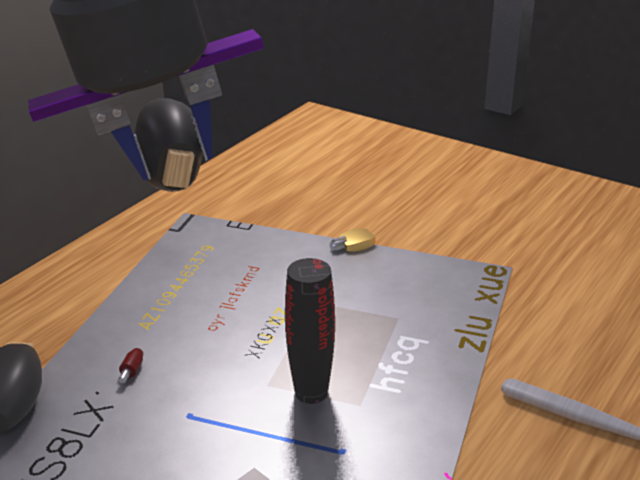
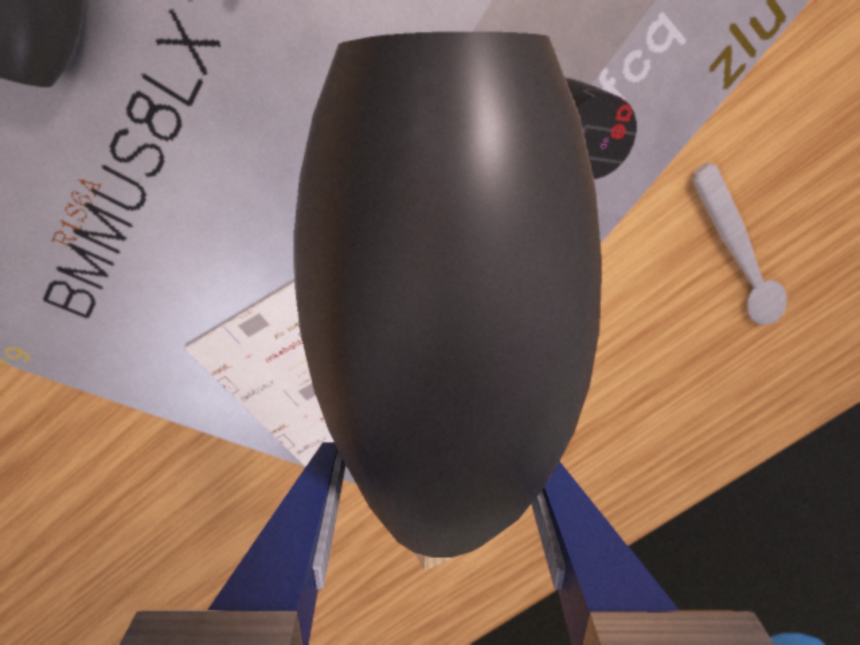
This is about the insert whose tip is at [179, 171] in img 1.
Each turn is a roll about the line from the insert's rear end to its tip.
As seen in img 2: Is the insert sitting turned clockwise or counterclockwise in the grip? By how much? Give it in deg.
Counterclockwise, 27°
